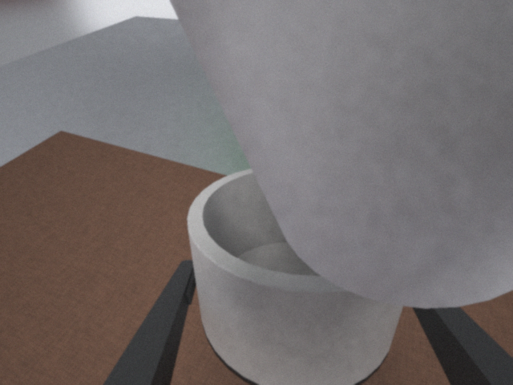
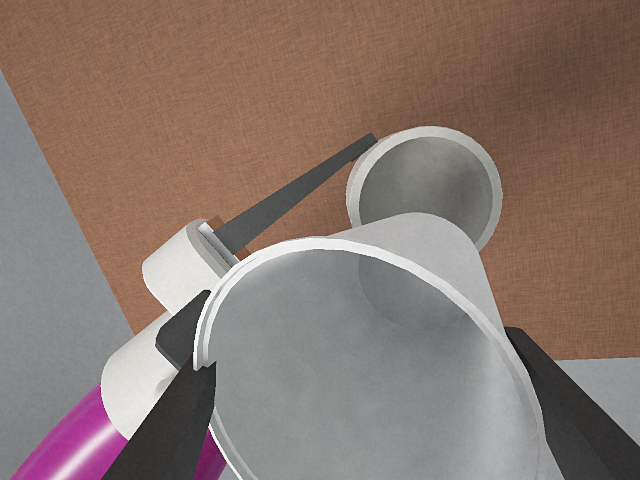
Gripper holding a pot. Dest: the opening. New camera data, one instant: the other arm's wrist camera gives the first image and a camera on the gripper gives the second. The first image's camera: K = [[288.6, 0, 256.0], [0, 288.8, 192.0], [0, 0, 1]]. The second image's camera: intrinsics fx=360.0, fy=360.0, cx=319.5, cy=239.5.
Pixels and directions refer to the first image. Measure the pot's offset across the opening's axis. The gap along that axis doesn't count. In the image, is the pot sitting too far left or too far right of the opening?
Right
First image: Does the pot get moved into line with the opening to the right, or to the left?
left
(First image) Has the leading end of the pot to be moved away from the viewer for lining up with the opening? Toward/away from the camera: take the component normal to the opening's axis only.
Yes
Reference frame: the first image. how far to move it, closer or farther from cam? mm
farther, 16.4 mm
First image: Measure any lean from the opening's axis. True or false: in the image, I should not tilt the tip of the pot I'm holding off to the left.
False
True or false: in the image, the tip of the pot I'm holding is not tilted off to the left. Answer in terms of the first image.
True
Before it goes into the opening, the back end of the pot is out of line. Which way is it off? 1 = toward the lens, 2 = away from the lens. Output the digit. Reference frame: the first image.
1
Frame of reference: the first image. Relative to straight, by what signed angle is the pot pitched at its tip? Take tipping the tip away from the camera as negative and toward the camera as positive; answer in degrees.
-21°
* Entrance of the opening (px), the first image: (299, 206)
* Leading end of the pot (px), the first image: (394, 187)
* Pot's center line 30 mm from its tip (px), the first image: (409, 49)
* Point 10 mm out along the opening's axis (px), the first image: (301, 177)
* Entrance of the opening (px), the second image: (425, 205)
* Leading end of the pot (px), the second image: (415, 273)
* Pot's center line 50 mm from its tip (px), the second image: (388, 320)
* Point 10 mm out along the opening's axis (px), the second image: (431, 208)
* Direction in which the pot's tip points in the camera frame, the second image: [0.41, -0.21, 0.89]
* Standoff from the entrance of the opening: 18.1 mm
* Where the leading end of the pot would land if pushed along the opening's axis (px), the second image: (407, 261)
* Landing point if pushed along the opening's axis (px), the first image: (379, 251)
